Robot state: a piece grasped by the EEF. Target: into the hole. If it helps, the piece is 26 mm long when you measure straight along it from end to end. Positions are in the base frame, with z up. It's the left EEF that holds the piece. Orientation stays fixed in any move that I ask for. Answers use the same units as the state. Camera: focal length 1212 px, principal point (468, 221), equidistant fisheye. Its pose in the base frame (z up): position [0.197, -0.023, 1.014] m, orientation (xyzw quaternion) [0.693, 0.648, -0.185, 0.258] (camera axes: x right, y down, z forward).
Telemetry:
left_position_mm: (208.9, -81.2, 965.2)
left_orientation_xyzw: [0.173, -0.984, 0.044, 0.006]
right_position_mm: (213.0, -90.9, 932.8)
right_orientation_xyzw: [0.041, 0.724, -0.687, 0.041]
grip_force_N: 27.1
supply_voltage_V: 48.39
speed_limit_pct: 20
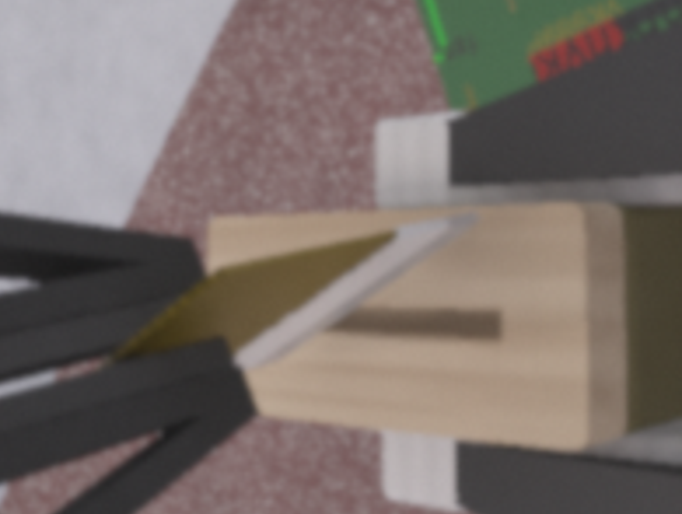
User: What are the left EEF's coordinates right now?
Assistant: (208.9, -81.2, 965.2)
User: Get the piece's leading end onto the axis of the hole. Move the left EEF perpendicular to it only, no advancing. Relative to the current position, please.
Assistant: (2.3, -1.1, 0.2)
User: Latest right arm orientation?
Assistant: [0.041, 0.724, -0.687, 0.041]
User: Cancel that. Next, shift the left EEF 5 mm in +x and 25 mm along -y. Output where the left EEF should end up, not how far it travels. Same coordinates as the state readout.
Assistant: (213.9, -106.2, 965.2)
